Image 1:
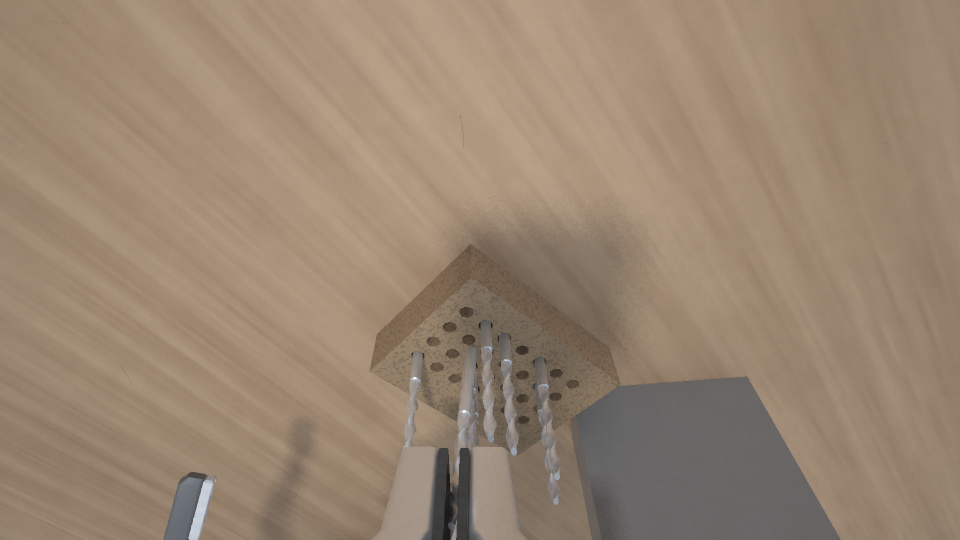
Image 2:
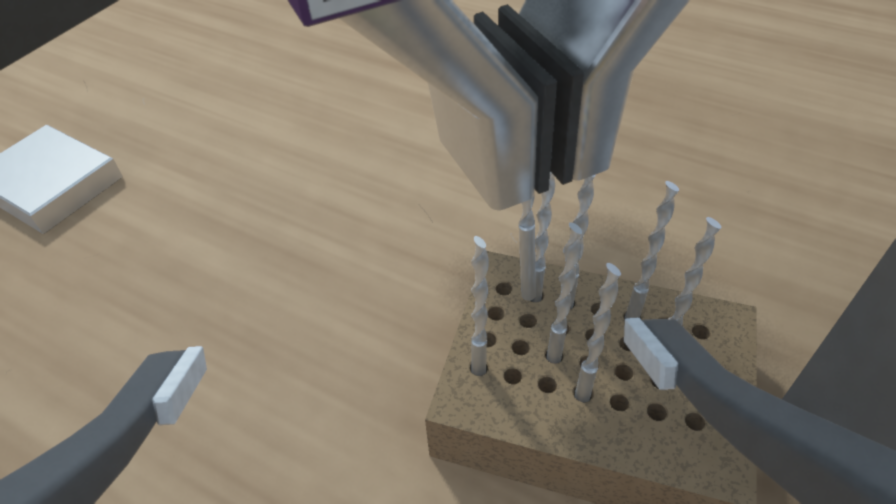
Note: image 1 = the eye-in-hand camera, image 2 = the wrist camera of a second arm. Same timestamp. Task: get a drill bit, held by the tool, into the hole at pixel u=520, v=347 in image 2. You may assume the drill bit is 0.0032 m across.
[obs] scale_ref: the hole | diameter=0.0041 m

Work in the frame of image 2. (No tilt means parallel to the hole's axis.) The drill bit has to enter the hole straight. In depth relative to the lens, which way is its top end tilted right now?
Toward the lens
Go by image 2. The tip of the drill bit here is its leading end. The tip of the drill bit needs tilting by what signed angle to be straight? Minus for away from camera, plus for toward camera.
+3°
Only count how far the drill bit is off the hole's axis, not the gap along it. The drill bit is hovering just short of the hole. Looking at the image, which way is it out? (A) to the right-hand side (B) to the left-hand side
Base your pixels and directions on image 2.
A
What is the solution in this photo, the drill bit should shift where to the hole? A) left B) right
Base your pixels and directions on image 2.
A
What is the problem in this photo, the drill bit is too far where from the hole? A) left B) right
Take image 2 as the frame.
B
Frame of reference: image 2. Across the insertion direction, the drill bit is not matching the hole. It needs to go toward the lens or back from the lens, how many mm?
Toward the lens, 9.8 mm.
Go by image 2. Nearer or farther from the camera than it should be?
farther
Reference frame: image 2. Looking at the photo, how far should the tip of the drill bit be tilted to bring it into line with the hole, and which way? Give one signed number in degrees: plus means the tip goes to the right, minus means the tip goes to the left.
-4°
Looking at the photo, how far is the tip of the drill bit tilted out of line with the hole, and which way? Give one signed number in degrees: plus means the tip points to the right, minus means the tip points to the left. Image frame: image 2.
4°
